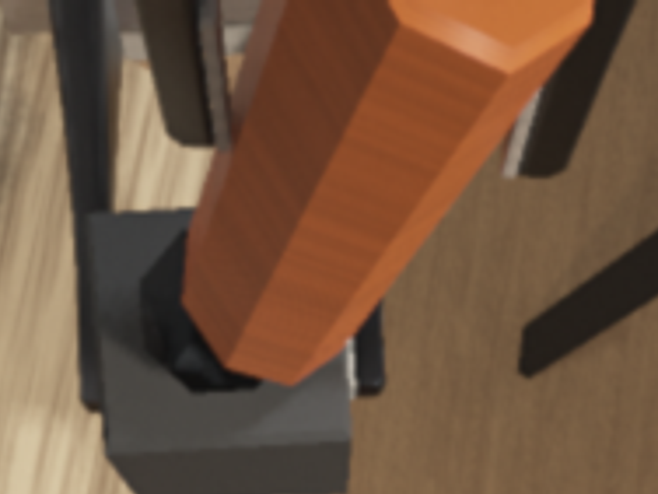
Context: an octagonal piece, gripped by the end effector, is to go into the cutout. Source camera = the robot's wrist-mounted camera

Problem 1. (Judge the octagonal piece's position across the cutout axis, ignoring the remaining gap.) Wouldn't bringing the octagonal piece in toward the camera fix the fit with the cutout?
No
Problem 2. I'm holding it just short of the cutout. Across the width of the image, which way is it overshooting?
To the right.
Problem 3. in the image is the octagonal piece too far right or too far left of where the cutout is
too far right
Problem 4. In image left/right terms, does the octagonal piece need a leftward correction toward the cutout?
Yes
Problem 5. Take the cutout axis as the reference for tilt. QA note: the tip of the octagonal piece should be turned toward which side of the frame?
Right
